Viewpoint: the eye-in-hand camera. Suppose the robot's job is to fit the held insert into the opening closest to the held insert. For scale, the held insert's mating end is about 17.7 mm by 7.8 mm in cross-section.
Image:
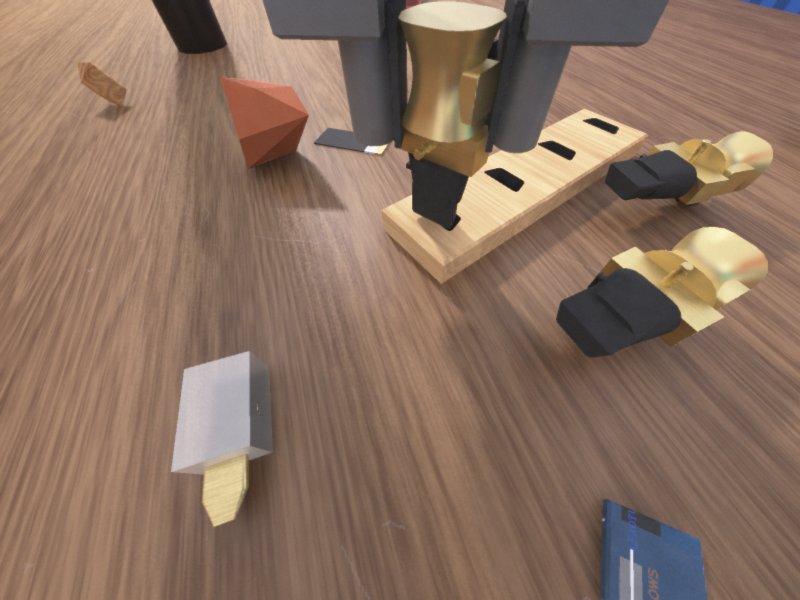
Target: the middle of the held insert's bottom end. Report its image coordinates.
[435, 214]
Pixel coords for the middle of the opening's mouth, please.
[441, 213]
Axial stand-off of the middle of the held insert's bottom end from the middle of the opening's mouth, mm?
2 mm
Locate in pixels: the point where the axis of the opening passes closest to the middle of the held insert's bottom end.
[441, 209]
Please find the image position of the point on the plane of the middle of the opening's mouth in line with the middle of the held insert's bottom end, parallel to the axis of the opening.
[435, 219]
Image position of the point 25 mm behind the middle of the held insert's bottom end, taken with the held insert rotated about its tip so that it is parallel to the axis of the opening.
[441, 150]
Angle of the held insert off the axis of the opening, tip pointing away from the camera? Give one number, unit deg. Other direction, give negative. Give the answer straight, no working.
0.0
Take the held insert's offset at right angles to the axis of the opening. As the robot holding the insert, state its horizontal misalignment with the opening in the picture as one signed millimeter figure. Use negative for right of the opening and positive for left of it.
+2 mm
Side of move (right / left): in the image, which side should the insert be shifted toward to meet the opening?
Right
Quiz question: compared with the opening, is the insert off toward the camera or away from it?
Toward it
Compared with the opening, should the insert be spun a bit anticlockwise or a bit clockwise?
clockwise
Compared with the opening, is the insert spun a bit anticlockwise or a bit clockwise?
anticlockwise
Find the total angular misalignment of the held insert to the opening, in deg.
0.0
